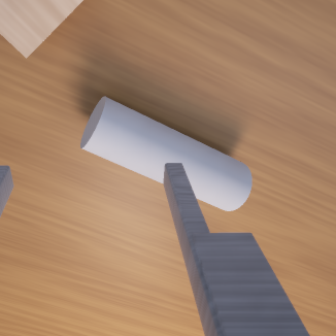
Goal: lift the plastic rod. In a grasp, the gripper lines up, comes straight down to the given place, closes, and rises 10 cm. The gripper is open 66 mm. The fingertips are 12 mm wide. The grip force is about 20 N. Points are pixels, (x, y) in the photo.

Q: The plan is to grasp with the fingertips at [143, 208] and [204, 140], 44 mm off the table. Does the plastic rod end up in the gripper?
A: No
